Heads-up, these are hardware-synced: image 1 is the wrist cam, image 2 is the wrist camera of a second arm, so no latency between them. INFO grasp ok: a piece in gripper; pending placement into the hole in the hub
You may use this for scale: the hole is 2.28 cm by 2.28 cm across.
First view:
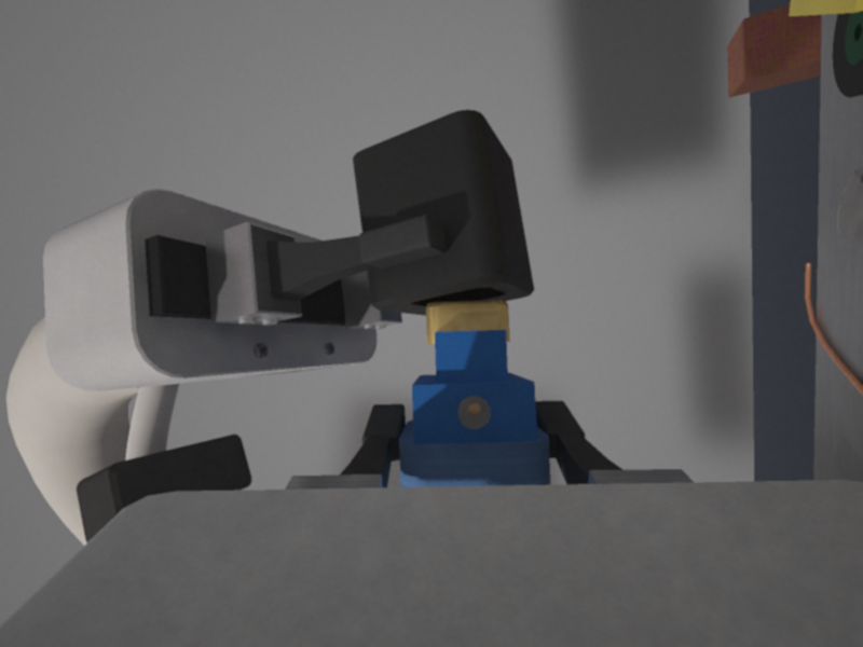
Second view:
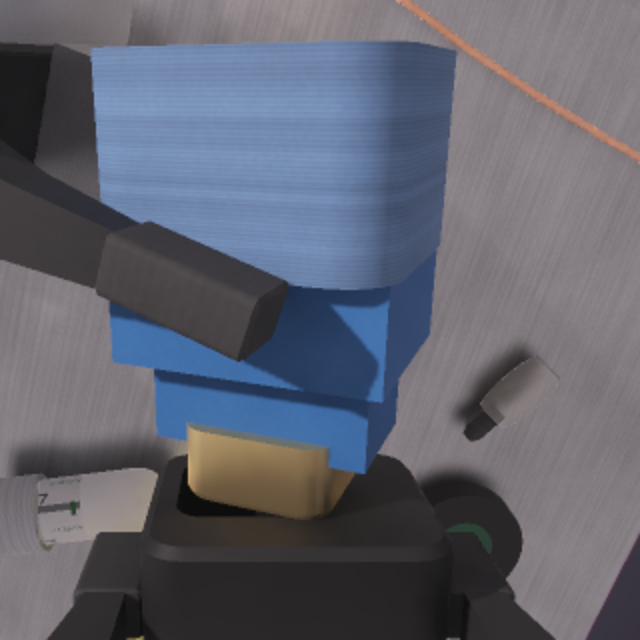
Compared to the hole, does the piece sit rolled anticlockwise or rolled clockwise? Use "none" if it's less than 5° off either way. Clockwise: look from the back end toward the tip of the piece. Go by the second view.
Clockwise

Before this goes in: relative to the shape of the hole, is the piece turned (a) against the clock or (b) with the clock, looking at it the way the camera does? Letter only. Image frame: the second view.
b

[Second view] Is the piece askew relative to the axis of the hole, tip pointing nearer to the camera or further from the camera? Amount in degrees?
Further, 7.0°
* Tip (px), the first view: (465, 305)
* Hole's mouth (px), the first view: (459, 298)
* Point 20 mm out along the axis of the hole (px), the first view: (470, 369)
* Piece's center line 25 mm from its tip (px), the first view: (468, 392)
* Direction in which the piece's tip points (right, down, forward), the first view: [-0.03, -1.00, 0.06]
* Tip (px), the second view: (277, 476)
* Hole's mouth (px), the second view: (253, 487)
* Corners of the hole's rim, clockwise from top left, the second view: (184, 462), (320, 462), (336, 517), (173, 517)
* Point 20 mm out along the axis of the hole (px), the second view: (254, 360)
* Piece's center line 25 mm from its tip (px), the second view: (279, 320)
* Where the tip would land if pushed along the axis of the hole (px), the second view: (277, 487)
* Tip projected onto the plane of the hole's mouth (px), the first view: (464, 299)

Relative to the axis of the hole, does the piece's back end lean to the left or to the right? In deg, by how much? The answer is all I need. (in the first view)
Left, 6.7°

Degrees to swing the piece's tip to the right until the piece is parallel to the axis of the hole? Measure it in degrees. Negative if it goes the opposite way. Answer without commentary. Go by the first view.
-6.7
